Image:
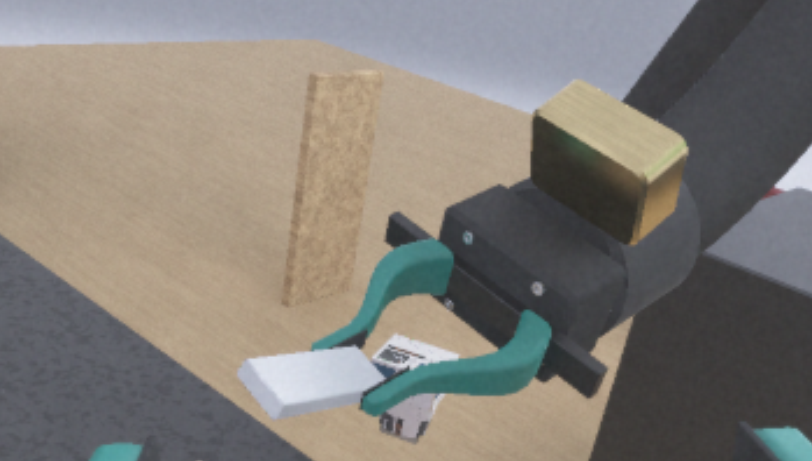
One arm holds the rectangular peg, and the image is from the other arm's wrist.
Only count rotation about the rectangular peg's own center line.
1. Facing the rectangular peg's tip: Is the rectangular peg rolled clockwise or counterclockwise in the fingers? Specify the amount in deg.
7° clockwise

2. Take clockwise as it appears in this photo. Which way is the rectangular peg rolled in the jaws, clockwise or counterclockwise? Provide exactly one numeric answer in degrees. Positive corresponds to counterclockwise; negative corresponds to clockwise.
-7
